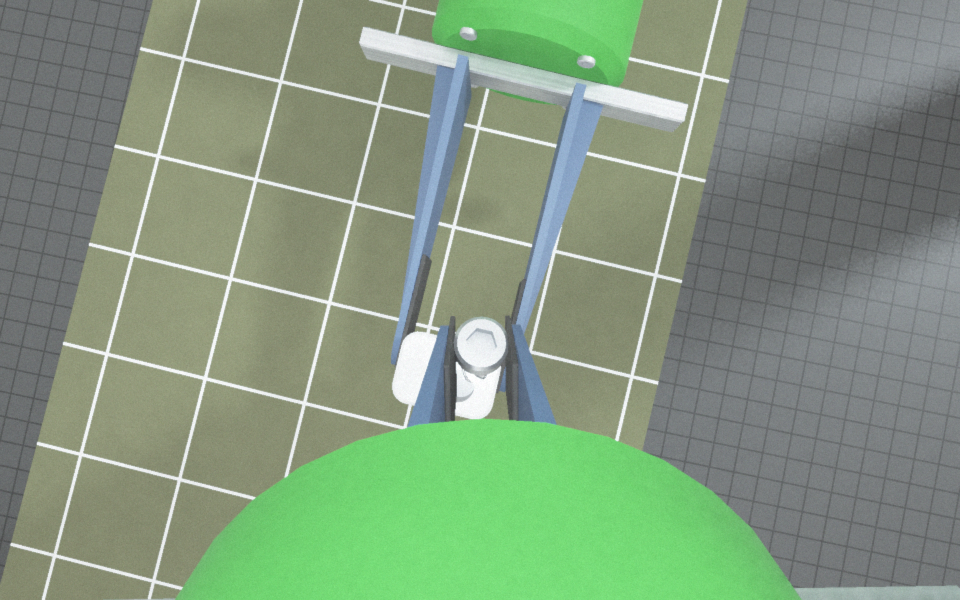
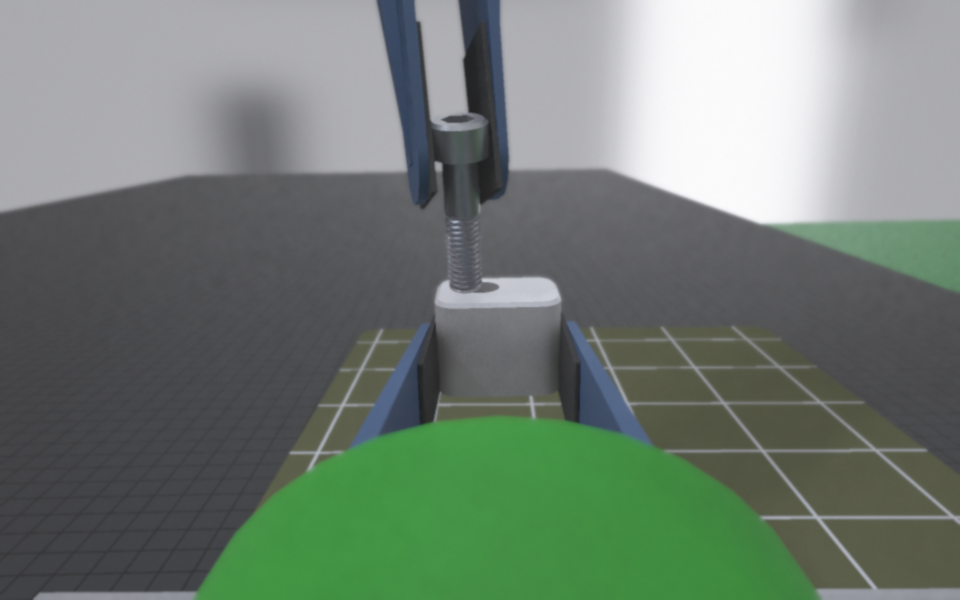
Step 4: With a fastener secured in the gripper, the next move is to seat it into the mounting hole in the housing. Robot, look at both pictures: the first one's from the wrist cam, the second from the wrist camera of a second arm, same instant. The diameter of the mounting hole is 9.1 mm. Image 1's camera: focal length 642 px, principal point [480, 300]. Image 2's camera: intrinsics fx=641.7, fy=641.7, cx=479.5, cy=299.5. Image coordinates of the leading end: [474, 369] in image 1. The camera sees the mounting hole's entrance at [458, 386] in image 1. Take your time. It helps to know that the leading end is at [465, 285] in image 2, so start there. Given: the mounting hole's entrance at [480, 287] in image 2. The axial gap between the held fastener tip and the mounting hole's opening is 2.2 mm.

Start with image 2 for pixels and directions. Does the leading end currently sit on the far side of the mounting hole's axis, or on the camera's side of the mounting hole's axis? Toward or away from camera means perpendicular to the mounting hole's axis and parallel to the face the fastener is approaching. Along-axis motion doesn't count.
Camera's side
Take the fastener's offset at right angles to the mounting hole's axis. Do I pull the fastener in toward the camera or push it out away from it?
Push it out away from the camera, 6 mm.
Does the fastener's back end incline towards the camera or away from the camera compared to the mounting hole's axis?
Towards
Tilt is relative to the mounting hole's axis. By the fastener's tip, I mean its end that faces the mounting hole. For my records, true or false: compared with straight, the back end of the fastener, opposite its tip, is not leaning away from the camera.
True
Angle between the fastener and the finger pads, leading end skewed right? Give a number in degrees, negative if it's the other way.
3.0
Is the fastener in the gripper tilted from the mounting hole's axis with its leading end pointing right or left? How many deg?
Right, 0.7°
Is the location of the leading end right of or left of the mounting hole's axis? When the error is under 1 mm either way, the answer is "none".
Left
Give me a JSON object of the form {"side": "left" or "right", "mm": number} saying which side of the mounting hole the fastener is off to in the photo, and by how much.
{"side": "left", "mm": 4}
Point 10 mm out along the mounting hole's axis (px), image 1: [457, 388]
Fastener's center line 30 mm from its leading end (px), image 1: [479, 349]
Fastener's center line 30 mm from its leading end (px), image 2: [459, 159]
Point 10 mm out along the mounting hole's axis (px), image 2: [479, 246]
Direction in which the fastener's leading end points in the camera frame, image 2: [0.03, 0.87, 0.49]
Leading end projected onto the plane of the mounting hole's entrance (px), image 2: [466, 294]
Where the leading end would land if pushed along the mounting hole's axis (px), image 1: [474, 369]
